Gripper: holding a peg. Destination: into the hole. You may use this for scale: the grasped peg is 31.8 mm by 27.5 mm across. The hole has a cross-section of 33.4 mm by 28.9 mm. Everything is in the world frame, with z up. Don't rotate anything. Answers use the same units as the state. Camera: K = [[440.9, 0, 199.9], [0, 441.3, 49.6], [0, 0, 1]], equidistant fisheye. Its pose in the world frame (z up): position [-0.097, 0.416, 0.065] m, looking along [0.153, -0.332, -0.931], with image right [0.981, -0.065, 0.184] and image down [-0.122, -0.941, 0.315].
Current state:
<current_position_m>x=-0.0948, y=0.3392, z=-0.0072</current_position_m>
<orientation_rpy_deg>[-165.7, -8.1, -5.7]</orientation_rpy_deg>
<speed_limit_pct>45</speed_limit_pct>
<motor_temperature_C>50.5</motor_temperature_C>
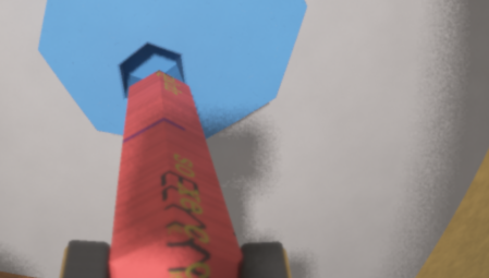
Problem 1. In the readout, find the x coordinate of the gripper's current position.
-0.0948 m
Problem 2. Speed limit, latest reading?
45%
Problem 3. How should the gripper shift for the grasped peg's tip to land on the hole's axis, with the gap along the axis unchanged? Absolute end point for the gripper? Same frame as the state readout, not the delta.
x=-0.0963, y=0.3506, z=-0.0072
